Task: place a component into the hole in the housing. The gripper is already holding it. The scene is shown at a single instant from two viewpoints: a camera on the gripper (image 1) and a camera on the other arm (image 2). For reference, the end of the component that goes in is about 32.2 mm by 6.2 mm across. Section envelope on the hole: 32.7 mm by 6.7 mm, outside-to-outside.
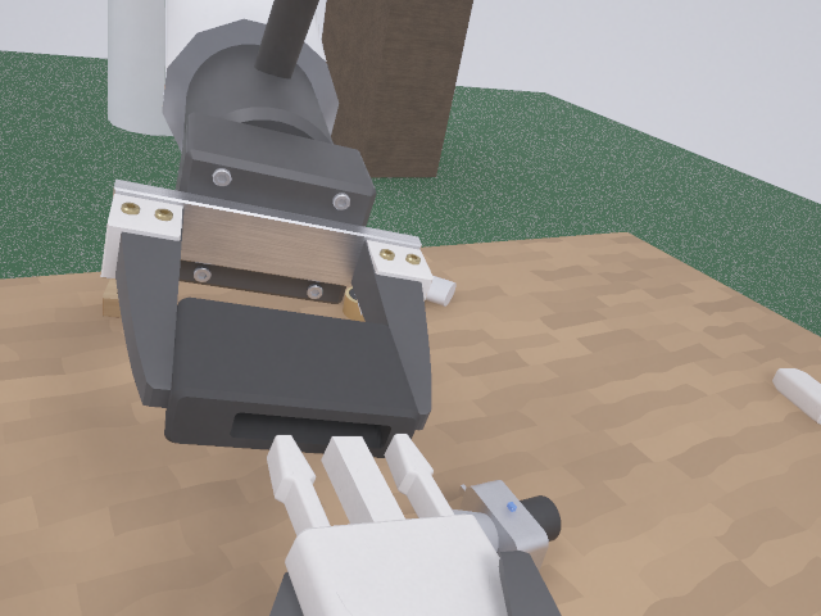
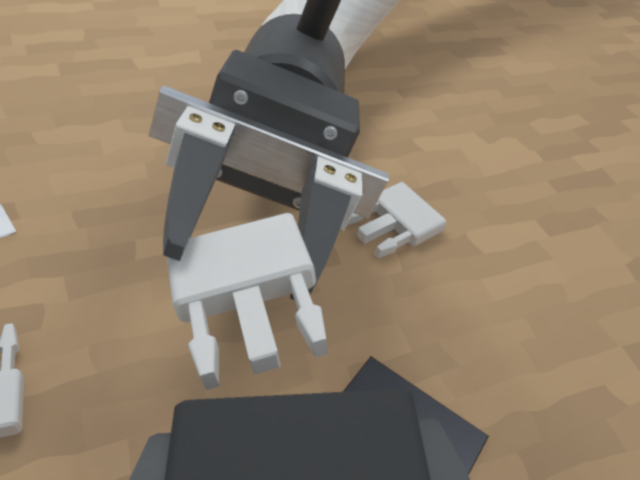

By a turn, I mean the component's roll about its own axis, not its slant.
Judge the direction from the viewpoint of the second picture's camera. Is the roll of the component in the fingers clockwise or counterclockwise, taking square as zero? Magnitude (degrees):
27.9 deg counterclockwise
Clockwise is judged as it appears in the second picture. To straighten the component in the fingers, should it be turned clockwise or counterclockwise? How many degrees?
27.9 deg clockwise
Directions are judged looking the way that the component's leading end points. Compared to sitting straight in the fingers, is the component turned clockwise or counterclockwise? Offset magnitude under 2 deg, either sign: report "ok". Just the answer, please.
clockwise
